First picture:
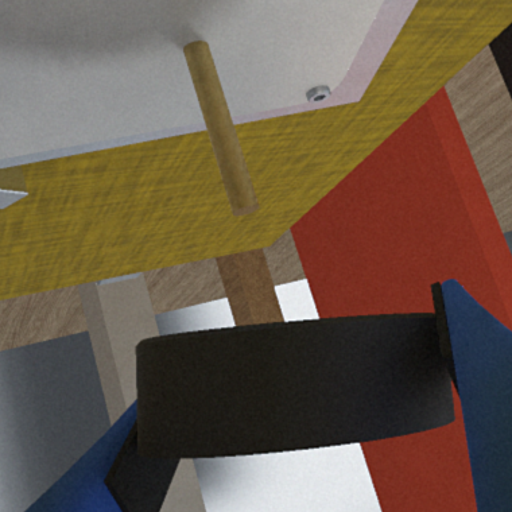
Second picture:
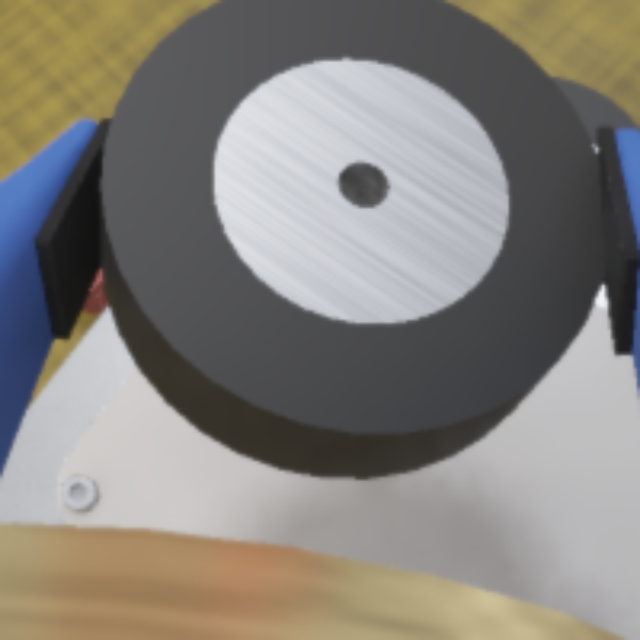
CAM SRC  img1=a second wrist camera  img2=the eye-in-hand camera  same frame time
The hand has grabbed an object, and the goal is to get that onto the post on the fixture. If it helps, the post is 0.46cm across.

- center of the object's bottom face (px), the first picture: (294, 328)
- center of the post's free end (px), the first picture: (246, 210)
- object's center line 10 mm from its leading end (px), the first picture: (298, 390)
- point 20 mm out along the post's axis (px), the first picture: (280, 322)
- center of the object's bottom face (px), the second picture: (335, 256)
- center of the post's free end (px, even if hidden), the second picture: (361, 347)
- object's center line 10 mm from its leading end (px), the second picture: (351, 215)
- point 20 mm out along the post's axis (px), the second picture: (347, 280)
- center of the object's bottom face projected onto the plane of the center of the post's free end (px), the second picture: (351, 331)
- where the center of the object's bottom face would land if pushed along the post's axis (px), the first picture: (257, 210)

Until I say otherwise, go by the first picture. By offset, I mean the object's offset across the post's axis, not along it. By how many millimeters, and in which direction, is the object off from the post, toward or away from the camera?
1.7 mm away from the camera

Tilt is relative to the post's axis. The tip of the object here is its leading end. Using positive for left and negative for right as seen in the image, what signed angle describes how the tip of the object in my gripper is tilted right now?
-14°

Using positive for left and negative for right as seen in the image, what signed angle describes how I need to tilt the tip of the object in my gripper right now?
14°

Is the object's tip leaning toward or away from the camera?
It's leaning toward the camera.

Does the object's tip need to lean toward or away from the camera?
It needs to lean away from the camera.
